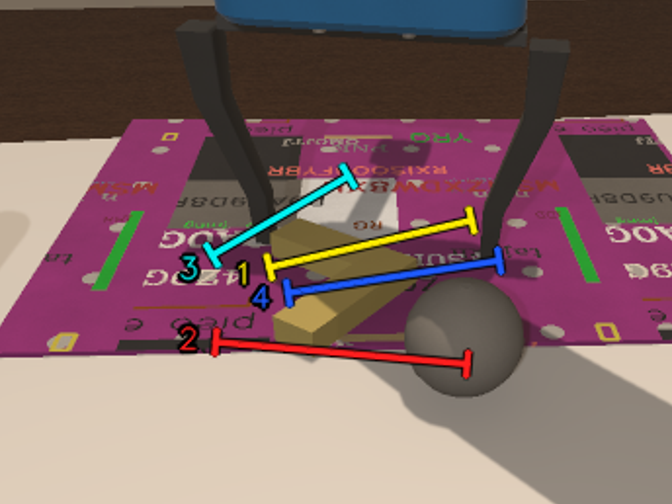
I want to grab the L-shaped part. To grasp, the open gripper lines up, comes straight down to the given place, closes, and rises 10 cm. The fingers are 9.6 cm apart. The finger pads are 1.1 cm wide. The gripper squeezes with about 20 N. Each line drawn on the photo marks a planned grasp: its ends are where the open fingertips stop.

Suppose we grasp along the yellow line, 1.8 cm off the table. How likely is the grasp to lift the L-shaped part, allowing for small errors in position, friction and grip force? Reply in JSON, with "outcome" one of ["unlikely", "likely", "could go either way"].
{"outcome": "unlikely"}
